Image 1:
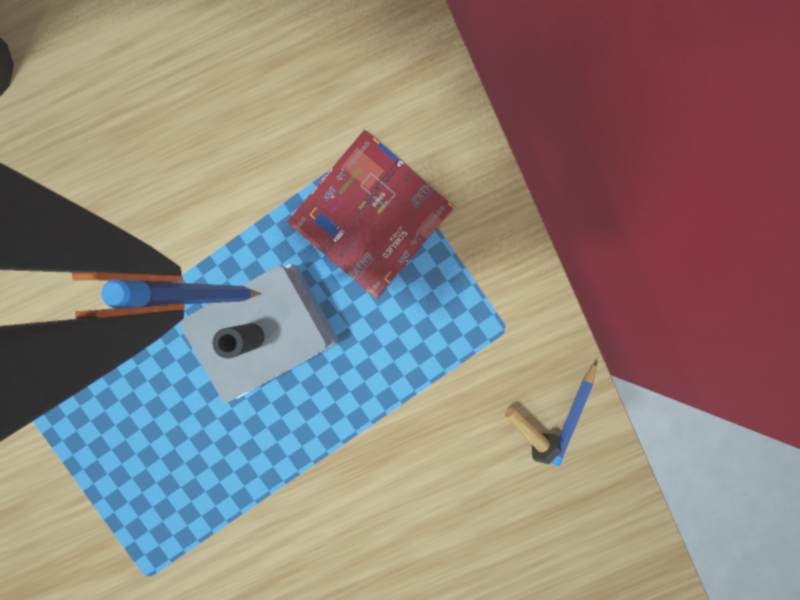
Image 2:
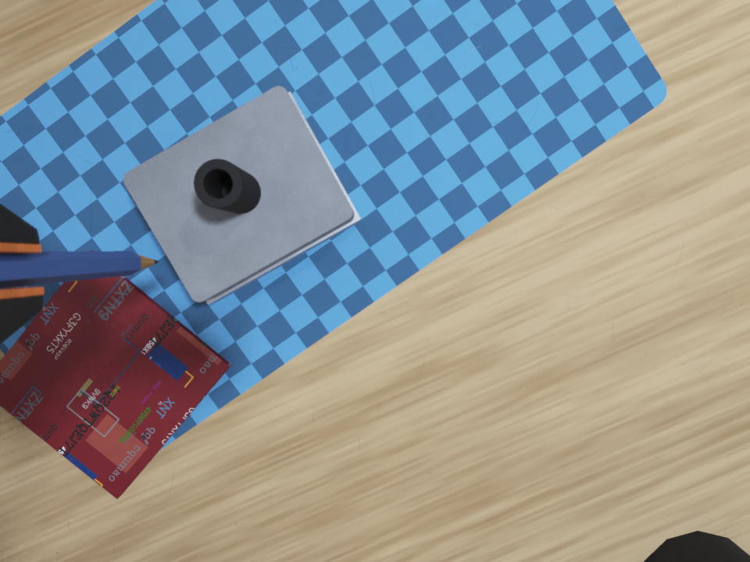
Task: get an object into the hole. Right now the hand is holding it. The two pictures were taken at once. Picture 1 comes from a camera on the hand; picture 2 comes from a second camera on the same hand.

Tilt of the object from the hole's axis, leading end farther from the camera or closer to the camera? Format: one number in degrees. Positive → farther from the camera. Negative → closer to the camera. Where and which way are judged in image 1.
1

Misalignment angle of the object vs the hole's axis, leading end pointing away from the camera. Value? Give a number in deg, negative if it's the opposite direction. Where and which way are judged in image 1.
1

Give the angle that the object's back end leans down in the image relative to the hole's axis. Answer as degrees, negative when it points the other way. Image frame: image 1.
0

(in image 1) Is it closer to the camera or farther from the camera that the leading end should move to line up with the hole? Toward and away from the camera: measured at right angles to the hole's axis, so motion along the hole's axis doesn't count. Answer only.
farther
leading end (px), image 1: [260, 293]
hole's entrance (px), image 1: [227, 343]
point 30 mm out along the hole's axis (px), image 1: [196, 352]
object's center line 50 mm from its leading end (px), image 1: [212, 293]
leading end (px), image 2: [157, 261]
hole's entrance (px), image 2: [217, 183]
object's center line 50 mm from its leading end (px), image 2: [79, 265]
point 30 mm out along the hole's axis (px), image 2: [189, 171]
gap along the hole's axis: 0.4 cm
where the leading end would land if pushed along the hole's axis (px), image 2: [162, 261]
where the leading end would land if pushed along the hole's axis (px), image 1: [264, 293]
